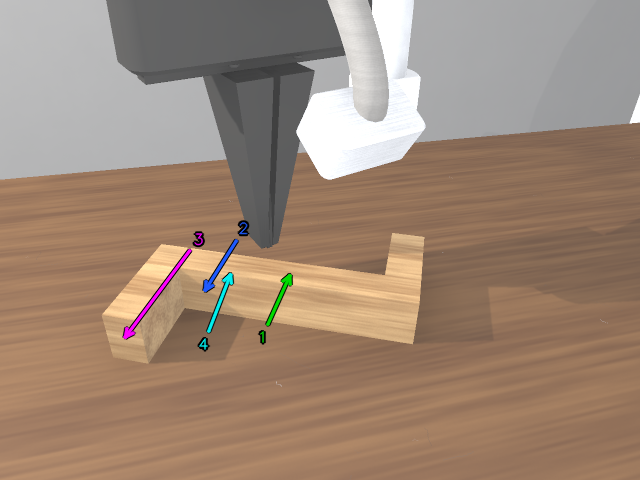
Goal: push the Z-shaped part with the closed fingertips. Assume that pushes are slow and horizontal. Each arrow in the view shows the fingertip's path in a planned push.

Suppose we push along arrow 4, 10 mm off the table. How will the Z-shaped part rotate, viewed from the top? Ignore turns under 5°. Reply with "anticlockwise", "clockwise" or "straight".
clockwise
